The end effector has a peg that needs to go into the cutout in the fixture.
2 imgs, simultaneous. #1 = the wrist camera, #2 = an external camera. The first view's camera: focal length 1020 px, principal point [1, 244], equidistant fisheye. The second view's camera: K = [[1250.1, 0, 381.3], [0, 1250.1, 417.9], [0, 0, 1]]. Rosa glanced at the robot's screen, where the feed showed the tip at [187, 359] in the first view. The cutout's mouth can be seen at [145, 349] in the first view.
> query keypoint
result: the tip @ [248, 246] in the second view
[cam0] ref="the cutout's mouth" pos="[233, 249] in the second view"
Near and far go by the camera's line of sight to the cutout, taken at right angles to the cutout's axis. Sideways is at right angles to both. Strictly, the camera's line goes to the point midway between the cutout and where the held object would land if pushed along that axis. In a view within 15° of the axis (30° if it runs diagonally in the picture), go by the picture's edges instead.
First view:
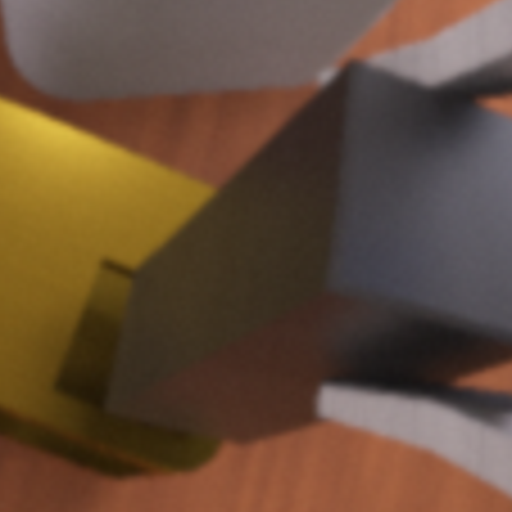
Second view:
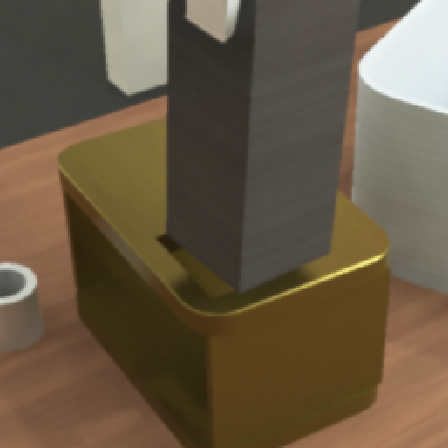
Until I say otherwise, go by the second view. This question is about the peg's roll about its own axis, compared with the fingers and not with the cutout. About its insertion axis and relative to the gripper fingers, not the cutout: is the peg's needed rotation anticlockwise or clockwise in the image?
anticlockwise

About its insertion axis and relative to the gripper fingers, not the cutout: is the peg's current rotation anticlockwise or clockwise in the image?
clockwise

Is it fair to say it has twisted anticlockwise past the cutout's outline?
Yes

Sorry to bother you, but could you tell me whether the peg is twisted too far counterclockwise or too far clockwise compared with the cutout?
Counterclockwise

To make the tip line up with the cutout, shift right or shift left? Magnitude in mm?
4.5 mm left

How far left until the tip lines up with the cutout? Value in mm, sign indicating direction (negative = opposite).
4.5

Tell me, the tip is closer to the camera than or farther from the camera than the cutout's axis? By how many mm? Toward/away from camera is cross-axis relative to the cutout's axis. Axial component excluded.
8.1 mm closer

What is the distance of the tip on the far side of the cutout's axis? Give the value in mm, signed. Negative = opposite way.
-8.1

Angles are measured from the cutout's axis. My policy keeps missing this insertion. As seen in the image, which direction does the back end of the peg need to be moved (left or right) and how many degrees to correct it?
Left, 4 degrees

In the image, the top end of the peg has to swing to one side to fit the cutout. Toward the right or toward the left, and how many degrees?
Toward the left, 4°
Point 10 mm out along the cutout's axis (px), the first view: [155, 342]
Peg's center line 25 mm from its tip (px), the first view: [224, 338]
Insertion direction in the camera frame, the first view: [-0.11, 0.25, 0.96]
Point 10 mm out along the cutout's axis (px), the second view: [232, 222]
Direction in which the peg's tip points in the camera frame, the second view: [-0.12, 0.72, 0.68]
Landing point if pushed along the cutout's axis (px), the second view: [248, 265]
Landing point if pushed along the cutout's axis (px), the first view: [179, 363]
